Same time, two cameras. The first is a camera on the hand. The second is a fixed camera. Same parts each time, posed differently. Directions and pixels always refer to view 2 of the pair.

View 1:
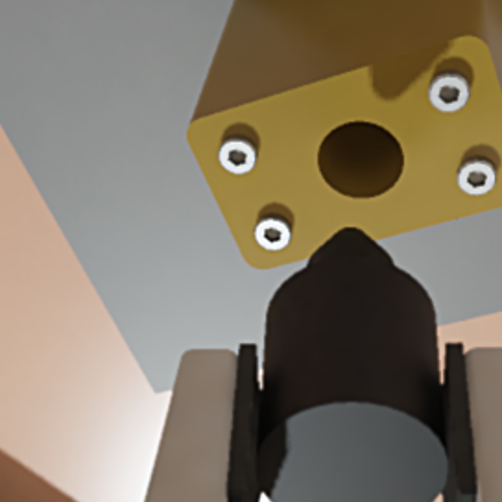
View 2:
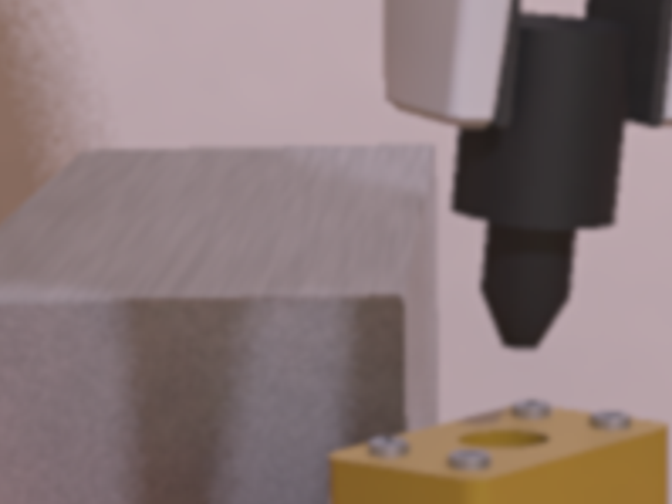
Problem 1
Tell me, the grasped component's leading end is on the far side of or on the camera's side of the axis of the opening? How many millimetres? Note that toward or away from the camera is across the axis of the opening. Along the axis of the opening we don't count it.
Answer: camera's side, 4 mm
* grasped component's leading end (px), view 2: (519, 346)

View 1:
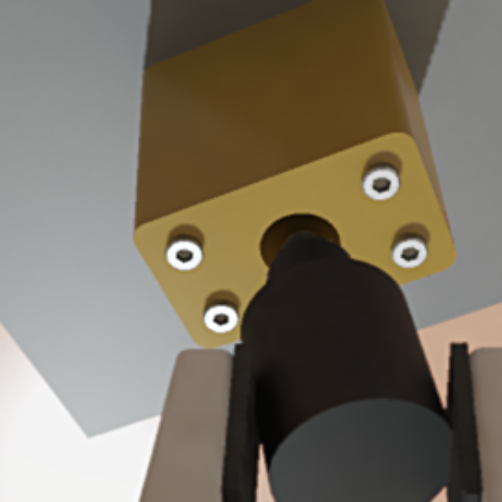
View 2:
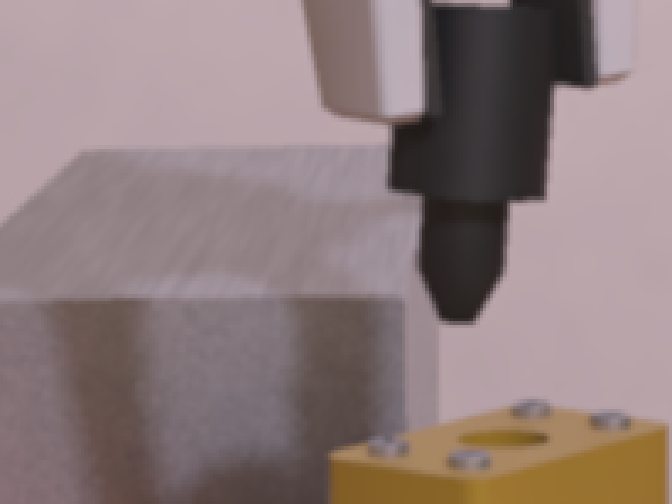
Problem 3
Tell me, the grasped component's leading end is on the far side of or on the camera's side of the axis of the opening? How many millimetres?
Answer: far side, 8 mm
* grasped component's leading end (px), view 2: (457, 322)
